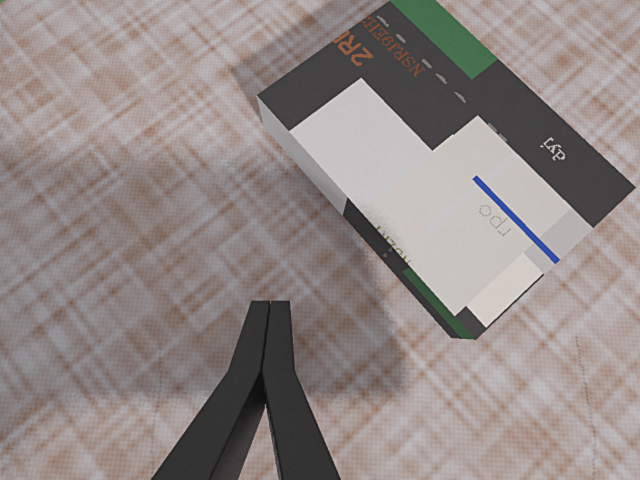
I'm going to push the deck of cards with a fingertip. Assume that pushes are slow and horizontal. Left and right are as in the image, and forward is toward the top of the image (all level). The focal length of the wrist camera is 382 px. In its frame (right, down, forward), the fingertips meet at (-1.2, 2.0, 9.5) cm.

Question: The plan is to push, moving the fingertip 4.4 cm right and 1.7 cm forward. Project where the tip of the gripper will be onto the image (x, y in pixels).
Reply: (443, 252)

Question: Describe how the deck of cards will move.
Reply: It slides, and turns counterclockwise by about 20° (seen from above).

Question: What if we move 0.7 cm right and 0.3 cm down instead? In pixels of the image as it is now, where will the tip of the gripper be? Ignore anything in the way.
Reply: (298, 320)
